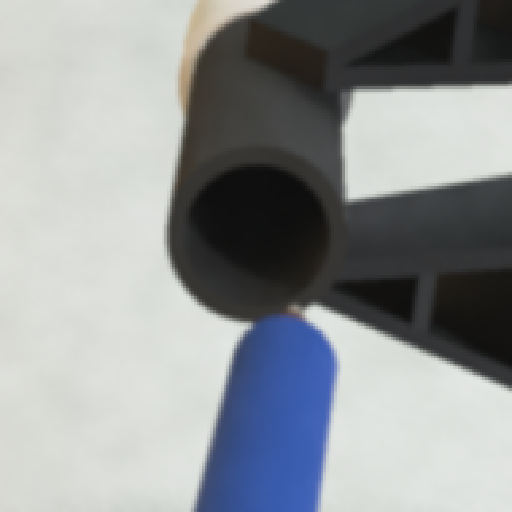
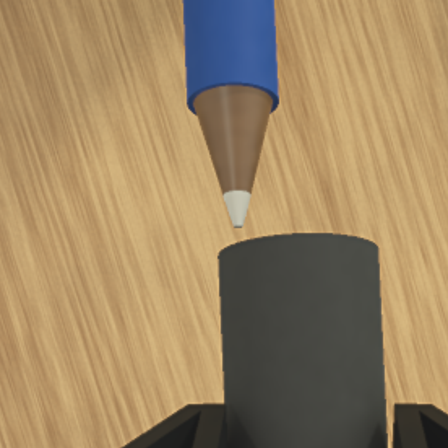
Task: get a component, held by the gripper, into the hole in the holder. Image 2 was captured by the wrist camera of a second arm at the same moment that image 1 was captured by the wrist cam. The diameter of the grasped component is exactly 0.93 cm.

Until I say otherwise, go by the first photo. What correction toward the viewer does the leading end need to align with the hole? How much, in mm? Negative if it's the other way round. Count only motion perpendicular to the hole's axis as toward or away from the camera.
6
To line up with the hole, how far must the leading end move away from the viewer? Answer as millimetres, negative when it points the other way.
-6
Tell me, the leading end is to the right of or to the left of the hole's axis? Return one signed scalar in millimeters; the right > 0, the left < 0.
4
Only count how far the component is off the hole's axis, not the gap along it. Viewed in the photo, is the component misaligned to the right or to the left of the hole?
Right
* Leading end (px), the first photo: (295, 311)
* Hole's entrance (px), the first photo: (256, 237)
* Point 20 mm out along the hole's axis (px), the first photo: (251, 323)
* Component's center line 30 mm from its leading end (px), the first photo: (267, 455)
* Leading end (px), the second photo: (238, 226)
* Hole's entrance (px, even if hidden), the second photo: (298, 253)
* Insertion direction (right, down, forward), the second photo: [0.05, 1.00, -0.03]
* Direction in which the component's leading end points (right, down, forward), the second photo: [0.05, 0.99, -0.10]
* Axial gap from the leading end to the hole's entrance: 2 mm
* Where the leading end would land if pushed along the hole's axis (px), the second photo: (239, 246)
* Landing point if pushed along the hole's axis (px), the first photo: (295, 302)
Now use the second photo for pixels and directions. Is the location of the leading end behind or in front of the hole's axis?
In front
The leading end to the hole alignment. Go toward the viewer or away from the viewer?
Away
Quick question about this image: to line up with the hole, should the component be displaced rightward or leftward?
It should be displaced rightward.
